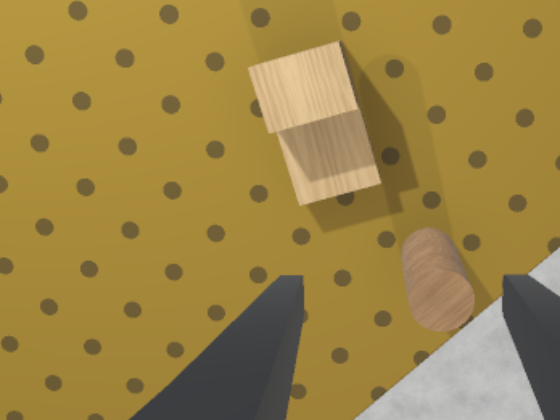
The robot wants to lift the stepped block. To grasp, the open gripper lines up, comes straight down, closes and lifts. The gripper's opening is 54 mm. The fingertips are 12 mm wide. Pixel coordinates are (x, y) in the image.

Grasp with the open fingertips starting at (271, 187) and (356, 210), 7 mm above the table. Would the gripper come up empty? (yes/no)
yes
